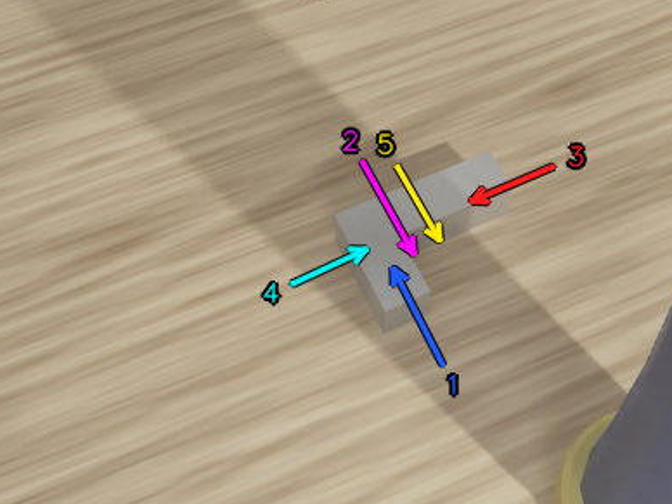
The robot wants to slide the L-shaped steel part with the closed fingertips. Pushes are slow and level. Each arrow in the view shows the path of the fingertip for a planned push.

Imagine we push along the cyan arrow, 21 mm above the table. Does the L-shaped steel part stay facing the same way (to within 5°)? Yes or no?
Yes
